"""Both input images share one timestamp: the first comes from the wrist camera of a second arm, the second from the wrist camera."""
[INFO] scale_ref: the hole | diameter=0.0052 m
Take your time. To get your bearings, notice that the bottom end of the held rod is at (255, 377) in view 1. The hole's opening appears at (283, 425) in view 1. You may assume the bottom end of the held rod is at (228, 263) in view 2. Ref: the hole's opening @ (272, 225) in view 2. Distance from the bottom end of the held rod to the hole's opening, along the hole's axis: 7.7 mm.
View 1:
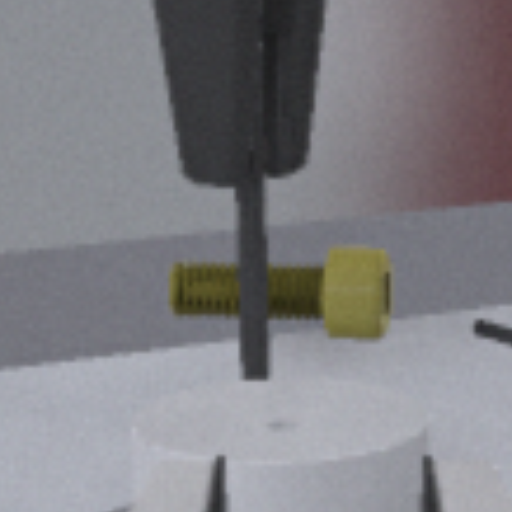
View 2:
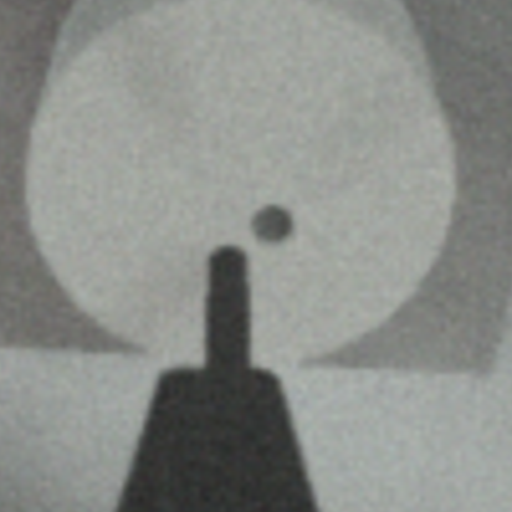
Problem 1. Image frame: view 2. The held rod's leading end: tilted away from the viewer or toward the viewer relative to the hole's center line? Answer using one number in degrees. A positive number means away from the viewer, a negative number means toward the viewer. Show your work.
If it were straight, the held rod would be seen about 31° from end-on
It's seen about 31° from end-on
Its tail end leans 31 - 31 = 0°
Answer: 0
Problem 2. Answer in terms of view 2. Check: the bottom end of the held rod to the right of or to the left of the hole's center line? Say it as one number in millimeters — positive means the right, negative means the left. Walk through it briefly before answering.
Leading end at (228, 263), hole at (272, 225)
Gap along the axis ≈ 7.7 mm
Pushed straight in, it lands at (228, 230)
Its miss has a component of 44.4 px to the left
Scale that way ≈ 8.28 px/mm
Offset = 44.4 / 8.28 = 5.4 mm
Answer: -5.4
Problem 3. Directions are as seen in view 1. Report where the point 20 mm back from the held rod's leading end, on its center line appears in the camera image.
(252, 261)
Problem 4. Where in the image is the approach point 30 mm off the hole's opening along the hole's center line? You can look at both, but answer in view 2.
(280, 372)
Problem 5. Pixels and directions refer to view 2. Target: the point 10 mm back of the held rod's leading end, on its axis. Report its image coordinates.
(228, 310)
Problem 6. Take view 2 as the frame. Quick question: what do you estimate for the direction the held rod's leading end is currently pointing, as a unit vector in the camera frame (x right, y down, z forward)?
[-0.04, -0.55, 0.83]
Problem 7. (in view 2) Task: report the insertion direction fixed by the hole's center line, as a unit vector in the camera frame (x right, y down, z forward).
[-0.04, -0.55, 0.83]
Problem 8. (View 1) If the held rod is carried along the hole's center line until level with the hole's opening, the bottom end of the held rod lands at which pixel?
(256, 421)
